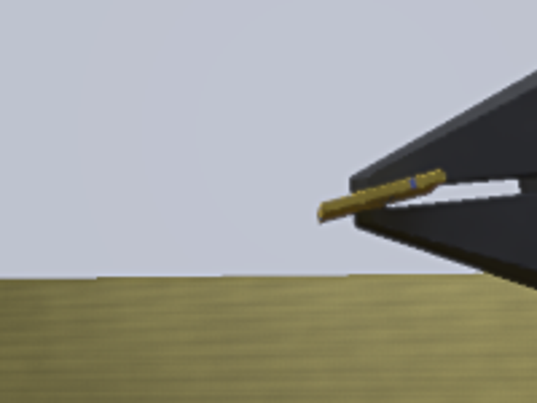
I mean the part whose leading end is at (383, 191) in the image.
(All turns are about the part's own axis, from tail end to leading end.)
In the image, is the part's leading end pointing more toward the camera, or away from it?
Toward
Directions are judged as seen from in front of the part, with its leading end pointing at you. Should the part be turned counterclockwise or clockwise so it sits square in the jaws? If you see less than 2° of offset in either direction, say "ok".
Clockwise
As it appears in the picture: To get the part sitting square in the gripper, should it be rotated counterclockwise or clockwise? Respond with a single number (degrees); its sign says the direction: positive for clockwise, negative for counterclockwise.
8
